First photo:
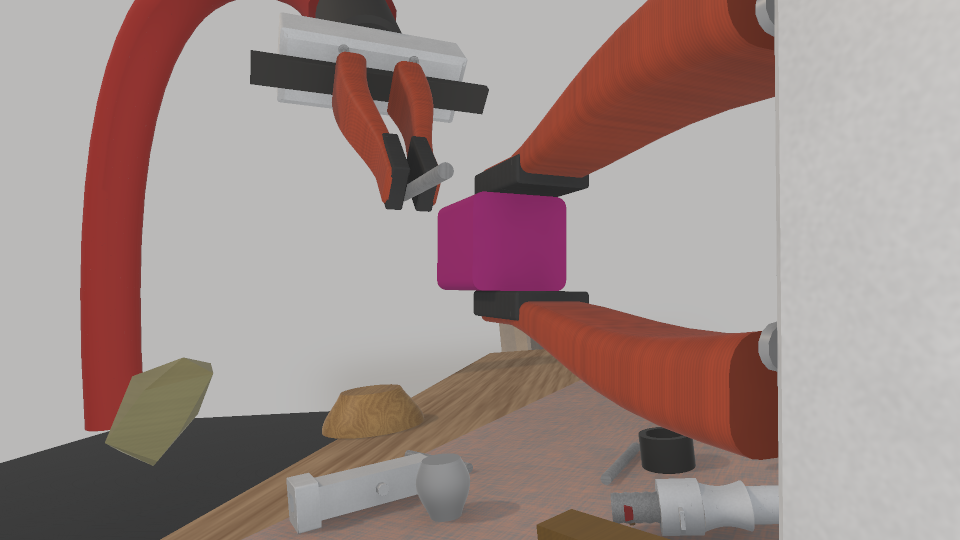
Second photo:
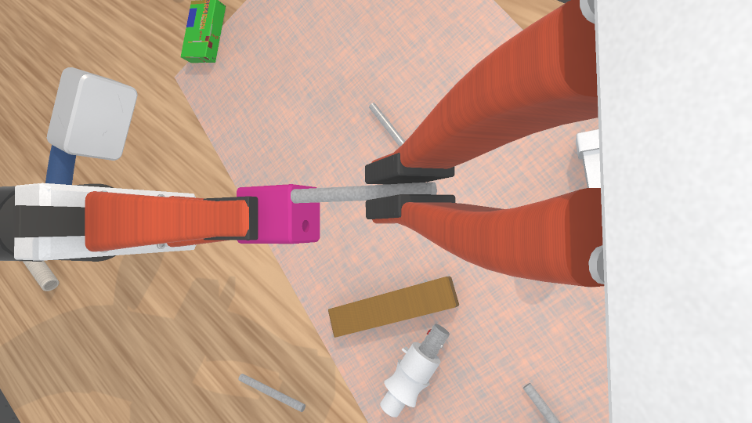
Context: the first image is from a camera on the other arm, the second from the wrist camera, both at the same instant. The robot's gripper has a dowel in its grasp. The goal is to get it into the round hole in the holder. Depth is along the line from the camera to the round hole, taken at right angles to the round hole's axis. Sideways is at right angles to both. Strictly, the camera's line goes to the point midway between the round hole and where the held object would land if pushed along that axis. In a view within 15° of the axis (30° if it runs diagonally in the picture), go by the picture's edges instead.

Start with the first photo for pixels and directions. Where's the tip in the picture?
(445, 170)
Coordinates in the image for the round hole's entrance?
(494, 248)
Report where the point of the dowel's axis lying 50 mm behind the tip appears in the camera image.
(406, 193)
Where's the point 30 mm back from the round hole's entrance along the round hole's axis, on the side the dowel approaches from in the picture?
(460, 253)
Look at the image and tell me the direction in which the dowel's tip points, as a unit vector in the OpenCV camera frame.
[0.36, -0.01, -0.93]
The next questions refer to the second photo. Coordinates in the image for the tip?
(294, 196)
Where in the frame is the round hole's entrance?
(305, 226)
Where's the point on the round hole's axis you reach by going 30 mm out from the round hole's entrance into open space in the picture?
(366, 225)
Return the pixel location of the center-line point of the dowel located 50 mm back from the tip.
(418, 190)
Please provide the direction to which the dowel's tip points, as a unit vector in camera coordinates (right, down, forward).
[-0.89, 0.02, 0.45]
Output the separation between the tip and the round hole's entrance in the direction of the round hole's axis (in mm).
12 mm
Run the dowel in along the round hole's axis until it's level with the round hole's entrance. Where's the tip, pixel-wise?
(269, 197)
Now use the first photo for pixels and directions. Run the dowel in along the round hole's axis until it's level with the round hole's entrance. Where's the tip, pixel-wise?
(458, 162)
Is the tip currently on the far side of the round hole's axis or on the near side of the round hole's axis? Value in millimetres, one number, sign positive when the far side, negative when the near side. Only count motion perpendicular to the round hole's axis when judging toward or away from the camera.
-2
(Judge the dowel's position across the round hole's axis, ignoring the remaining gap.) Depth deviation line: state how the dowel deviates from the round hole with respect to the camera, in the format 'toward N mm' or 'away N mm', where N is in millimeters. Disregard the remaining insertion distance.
toward 2 mm
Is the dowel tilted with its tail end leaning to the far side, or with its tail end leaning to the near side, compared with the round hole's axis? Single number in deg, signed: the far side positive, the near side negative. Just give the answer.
1
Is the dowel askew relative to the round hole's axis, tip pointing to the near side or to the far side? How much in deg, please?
near side, 1°
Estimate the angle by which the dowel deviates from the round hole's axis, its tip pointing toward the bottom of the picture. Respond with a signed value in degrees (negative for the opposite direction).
1
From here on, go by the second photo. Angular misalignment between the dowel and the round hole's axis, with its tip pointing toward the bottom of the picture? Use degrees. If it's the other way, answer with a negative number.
0
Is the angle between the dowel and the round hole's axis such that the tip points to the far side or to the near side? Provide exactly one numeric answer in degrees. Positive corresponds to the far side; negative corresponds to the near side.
1
